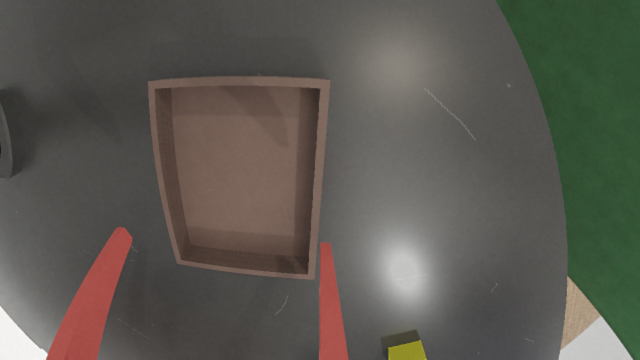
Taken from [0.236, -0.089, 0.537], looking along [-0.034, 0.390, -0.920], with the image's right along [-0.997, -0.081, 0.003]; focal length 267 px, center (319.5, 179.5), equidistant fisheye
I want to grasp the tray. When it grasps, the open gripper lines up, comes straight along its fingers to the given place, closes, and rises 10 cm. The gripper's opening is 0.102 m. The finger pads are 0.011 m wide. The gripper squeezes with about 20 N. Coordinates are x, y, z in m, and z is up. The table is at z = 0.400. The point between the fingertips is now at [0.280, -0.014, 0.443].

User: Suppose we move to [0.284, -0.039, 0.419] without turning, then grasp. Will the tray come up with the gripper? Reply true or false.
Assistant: false
